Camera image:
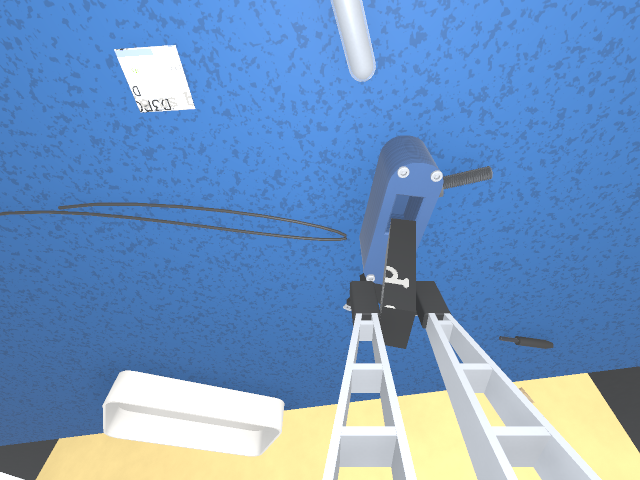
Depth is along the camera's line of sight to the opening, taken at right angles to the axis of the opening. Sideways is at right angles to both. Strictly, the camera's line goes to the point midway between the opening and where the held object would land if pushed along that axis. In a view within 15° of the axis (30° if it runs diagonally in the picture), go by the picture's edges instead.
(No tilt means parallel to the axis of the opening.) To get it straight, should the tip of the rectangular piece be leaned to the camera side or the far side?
Lean it 6° to the camera side.

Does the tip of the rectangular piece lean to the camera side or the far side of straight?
It leans to the far side, by 6°.

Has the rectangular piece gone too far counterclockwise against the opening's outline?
Yes

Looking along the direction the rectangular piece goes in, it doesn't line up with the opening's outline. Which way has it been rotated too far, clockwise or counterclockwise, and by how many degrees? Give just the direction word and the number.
counterclockwise 7

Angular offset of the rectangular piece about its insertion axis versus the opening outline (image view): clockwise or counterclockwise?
counterclockwise

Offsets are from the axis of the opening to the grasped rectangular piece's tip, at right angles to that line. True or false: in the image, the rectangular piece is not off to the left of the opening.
False

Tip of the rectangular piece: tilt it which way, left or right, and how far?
11° to the left

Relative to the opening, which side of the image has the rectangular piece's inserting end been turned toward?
Right

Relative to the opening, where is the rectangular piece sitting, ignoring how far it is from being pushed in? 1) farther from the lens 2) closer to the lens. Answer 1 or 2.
1
